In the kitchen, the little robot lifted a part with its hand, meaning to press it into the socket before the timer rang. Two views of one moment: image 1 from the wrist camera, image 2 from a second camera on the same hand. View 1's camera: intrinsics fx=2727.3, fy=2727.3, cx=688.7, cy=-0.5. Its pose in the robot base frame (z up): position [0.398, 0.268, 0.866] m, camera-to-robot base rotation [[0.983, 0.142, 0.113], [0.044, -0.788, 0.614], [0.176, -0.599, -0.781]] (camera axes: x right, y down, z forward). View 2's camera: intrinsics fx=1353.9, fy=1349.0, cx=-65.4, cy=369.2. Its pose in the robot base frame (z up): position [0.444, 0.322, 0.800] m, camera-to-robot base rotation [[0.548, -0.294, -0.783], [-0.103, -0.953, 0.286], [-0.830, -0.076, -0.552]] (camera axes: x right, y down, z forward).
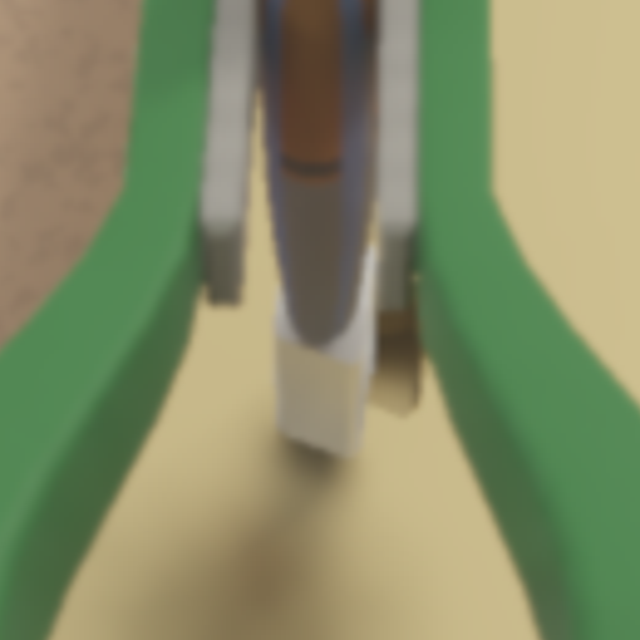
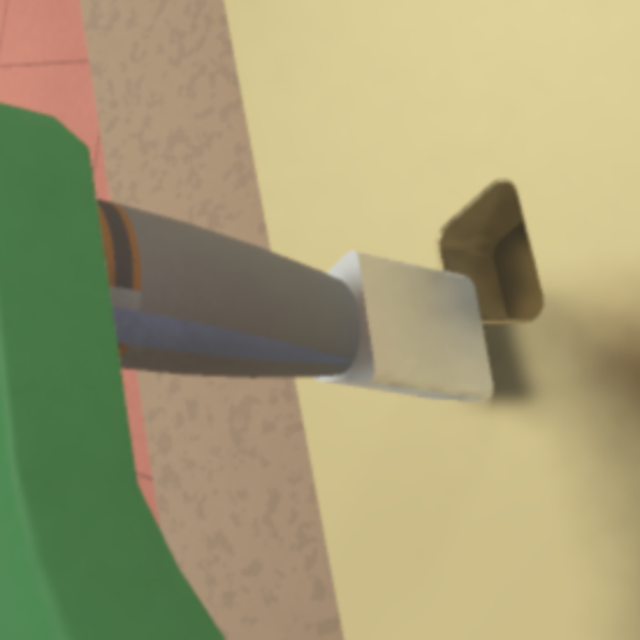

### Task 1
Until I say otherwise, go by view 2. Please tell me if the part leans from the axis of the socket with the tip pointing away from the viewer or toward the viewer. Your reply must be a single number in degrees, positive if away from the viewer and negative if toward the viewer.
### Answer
-6.5
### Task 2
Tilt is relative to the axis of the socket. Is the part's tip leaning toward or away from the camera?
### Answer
It's leaning toward the camera.
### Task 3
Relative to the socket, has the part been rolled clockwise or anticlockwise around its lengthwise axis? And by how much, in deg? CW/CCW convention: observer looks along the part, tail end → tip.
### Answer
0.3 degrees anticlockwise
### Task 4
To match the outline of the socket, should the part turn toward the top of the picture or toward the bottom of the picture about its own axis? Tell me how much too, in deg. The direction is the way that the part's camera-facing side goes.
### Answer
0.3 degrees down
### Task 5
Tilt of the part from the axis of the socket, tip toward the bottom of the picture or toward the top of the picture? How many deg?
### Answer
1.8 degrees down
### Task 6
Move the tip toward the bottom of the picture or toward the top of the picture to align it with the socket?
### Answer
up
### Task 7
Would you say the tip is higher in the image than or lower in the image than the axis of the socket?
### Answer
lower
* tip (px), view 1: (323,399)
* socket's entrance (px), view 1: (375,342)
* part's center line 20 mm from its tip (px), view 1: (322,177)
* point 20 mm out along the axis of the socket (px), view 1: (408,150)
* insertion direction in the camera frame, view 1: [-0.18, 0.60, 0.78]
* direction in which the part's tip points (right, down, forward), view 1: [-0.09, 0.67, 0.74]
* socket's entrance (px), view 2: (484,261)
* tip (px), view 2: (452,348)
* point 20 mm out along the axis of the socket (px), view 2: (249,214)
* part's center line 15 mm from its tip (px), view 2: (258,312)
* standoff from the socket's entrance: 1 mm
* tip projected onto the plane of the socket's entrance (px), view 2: (466,350)
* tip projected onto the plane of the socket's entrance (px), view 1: (321,411)
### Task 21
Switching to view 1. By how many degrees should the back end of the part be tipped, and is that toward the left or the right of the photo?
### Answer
5.0°, toward the right.
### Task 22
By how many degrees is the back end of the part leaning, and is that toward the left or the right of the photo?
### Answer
5.0°, toward the left.
